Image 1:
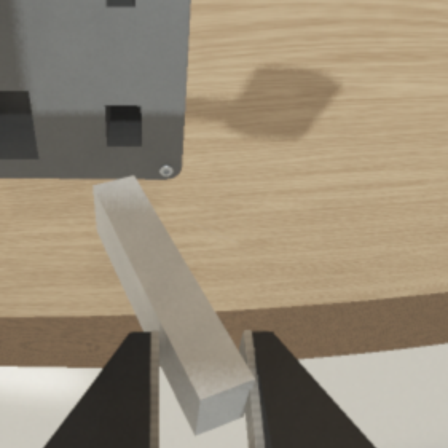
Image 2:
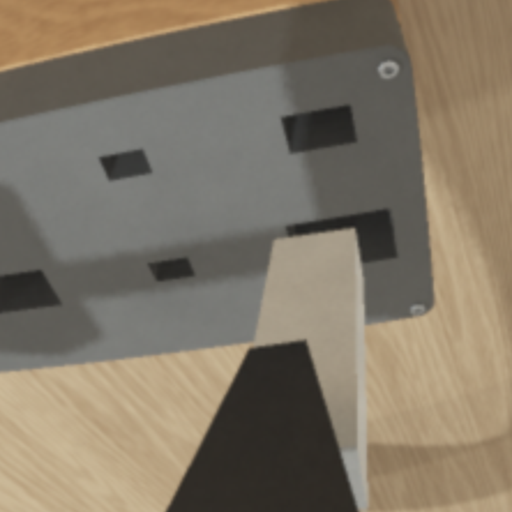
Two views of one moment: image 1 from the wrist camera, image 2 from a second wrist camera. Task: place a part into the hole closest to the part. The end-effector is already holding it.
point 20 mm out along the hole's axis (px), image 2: (326, 188)
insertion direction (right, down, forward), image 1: [0.00, -0.68, 0.73]
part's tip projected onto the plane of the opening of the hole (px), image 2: (306, 133)
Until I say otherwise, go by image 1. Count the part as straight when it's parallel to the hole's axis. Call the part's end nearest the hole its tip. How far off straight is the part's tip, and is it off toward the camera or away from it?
5°, away from the camera
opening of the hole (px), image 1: (123, 126)
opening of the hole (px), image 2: (319, 129)
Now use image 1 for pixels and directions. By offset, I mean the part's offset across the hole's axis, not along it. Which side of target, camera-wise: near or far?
Near.
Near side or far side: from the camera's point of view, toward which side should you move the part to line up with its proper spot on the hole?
Far side
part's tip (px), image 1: (115, 204)
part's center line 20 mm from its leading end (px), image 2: (315, 310)
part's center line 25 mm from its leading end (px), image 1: (149, 269)
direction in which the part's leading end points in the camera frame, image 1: [-0.38, -0.61, 0.70]
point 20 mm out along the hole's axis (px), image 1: (120, 166)
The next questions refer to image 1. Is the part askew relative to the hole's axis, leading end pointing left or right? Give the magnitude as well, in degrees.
22 degrees left
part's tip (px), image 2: (319, 259)
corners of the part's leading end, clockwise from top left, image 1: (92, 185), (134, 175), (135, 220), (96, 231)
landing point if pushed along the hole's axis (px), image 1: (122, 118)
